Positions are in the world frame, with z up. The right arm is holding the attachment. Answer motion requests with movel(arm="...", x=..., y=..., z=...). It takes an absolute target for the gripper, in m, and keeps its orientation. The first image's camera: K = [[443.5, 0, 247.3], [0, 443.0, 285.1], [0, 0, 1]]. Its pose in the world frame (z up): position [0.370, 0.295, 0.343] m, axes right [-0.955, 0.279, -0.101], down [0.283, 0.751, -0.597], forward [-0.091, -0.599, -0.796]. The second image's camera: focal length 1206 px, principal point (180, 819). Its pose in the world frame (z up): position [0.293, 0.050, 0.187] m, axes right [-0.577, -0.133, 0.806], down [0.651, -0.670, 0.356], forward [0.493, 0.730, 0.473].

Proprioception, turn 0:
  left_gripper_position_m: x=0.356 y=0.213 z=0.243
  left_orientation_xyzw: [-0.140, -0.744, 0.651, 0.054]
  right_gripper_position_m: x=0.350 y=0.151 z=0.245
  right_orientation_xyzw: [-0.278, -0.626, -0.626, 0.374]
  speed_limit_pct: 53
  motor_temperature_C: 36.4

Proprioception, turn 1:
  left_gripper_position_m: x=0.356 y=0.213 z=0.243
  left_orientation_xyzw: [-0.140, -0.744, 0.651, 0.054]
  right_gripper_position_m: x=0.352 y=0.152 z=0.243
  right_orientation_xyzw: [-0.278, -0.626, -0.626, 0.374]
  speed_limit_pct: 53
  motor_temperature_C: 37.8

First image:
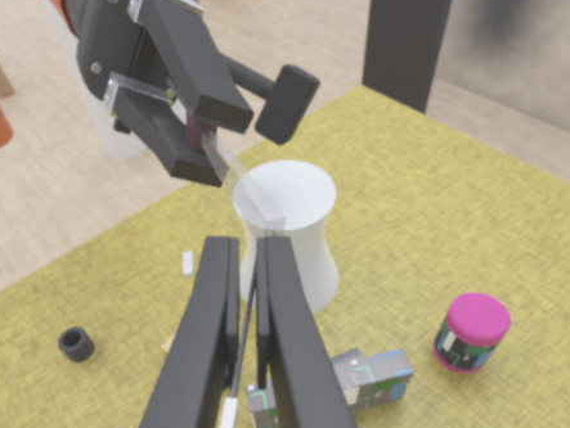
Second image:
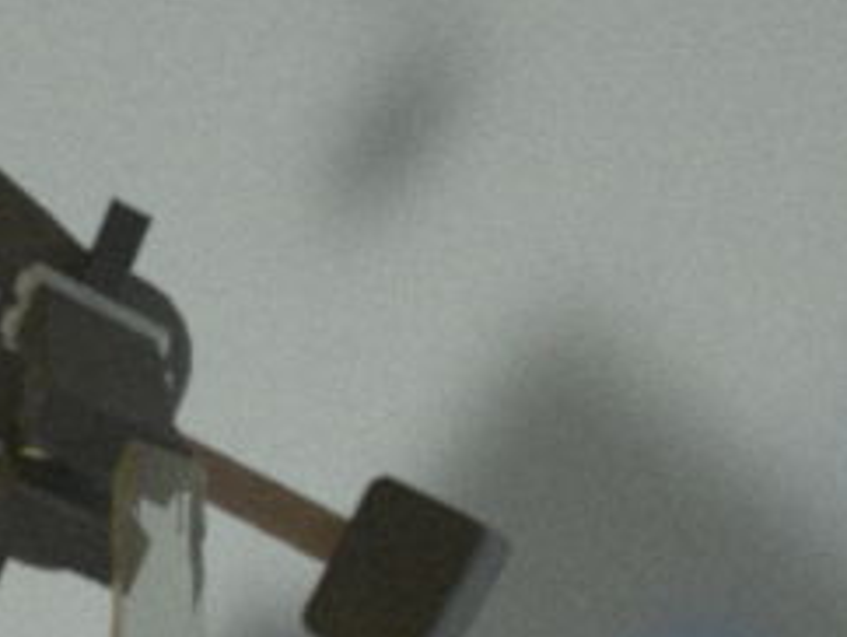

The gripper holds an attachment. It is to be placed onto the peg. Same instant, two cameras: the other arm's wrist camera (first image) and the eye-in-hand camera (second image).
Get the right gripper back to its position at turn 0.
movel(arm="right", x=0.350, y=0.151, z=0.245)
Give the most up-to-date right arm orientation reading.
[-0.278, -0.626, -0.626, 0.374]
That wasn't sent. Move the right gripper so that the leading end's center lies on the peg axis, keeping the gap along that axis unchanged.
movel(arm="right", x=0.357, y=0.151, z=0.235)
